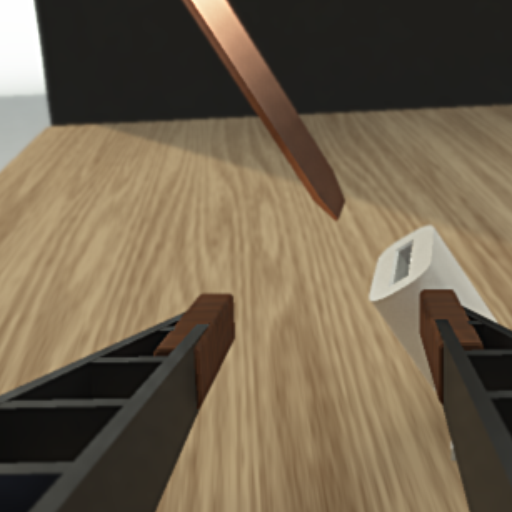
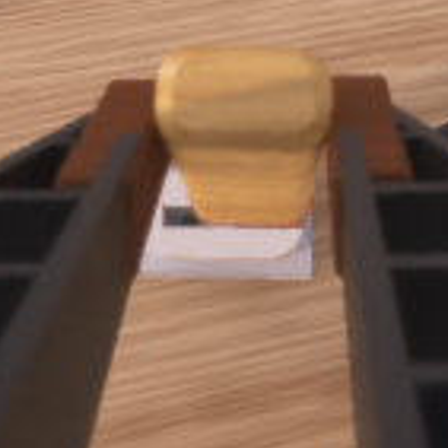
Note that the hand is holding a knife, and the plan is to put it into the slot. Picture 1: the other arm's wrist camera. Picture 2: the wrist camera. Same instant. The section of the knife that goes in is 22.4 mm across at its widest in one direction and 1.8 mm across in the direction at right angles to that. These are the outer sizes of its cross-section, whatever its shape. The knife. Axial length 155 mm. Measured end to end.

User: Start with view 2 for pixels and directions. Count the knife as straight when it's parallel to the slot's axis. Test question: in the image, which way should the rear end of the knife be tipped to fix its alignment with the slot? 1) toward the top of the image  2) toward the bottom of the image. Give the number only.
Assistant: 2
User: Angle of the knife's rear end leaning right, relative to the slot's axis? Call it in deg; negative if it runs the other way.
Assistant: 1.9
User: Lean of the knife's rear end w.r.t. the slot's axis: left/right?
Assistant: Right
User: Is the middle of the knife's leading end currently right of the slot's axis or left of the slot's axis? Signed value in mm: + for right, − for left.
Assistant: 8.9
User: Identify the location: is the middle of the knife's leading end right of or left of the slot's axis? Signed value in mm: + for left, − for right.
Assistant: -8.9
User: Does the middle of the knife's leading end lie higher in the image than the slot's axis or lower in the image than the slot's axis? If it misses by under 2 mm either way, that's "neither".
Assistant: Lower
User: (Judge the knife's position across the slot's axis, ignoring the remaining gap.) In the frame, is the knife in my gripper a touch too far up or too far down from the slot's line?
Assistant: down
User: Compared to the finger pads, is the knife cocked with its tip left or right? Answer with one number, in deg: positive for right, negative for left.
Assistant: -1.7
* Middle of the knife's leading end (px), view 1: (340, 210)
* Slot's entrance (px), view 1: (401, 261)
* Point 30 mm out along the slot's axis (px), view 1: (338, 170)
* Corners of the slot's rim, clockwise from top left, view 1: (397, 249), (411, 241), (406, 275), (390, 284)
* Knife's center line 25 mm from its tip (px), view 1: (287, 127)
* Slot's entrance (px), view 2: (218, 217)
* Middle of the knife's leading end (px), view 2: (252, 226)
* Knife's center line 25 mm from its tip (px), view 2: (251, 214)
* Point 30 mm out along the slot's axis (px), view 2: (209, 209)
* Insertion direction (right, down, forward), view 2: [0.00, 0.23, 0.97]
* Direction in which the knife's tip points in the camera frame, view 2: [-0.04, 0.27, 0.96]
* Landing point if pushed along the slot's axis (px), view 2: (256, 231)
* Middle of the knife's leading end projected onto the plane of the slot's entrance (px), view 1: (389, 280)
